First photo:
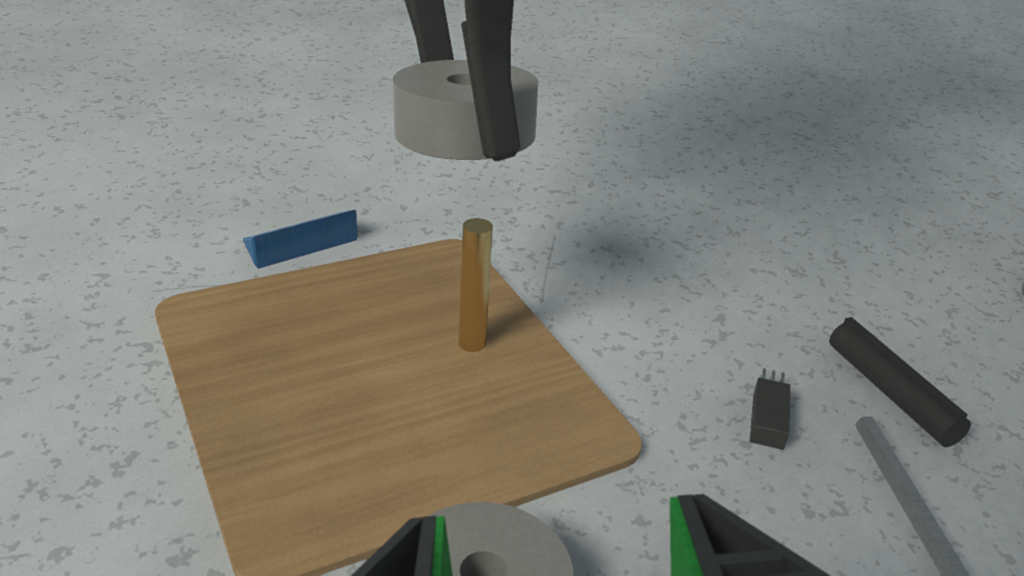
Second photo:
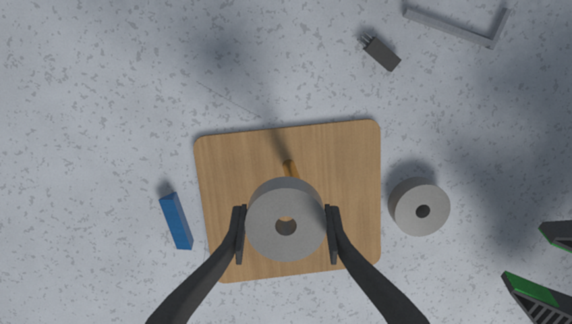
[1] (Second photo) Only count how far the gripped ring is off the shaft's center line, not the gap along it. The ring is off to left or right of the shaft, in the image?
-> Left
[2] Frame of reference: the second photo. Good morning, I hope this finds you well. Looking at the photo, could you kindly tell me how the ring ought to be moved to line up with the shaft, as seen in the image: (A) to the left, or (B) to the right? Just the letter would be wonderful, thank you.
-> B
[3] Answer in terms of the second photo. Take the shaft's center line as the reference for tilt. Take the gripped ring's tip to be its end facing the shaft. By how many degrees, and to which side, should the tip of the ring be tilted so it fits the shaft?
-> 5° to the left
